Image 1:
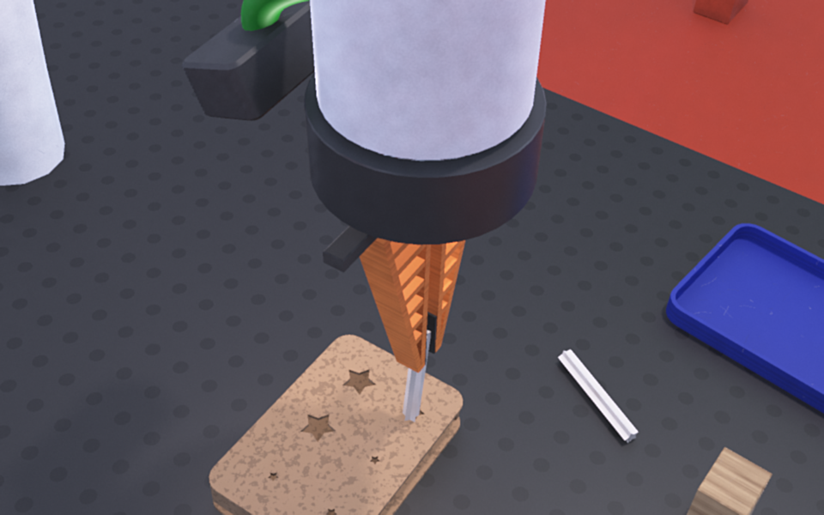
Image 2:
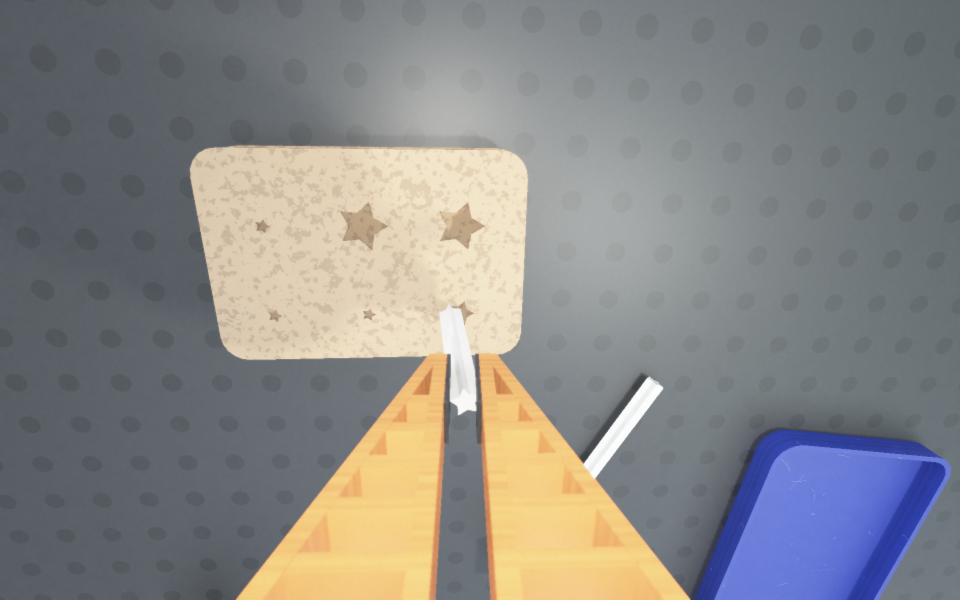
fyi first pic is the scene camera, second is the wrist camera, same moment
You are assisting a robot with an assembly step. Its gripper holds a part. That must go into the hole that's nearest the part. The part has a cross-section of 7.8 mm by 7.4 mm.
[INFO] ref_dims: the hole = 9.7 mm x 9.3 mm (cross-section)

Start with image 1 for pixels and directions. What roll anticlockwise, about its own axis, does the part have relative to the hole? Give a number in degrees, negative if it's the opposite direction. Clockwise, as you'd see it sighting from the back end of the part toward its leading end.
27
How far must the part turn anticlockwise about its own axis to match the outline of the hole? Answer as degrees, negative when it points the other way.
-27
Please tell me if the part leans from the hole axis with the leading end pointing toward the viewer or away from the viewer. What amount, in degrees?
toward, 2°
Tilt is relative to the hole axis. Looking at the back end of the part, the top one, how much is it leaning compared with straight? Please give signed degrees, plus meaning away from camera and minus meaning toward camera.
+2°
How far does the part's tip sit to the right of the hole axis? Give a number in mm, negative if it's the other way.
-2
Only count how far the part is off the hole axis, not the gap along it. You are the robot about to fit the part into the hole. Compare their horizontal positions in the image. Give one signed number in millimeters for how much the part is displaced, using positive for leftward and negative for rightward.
+2 mm
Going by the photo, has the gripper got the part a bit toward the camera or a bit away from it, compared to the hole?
A bit toward the camera, 3 mm.
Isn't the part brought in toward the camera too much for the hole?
Yes
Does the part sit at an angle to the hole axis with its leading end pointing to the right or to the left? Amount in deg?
left, 3°
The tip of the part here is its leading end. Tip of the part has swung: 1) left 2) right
1
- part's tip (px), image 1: (410, 416)
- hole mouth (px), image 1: (414, 411)
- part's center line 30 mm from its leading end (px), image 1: (416, 374)
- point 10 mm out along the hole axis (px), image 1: (415, 398)
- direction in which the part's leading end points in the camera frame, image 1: [-0.09, 0.74, 0.67]
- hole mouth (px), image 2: (460, 313)
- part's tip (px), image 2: (450, 313)
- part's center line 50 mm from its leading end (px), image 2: (463, 386)
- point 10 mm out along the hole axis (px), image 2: (461, 324)
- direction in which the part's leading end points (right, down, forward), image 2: [-0.12, -0.36, 0.93]
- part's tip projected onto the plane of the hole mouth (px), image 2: (450, 313)
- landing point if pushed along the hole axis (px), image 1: (410, 416)
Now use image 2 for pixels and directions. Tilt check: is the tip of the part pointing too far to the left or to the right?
left
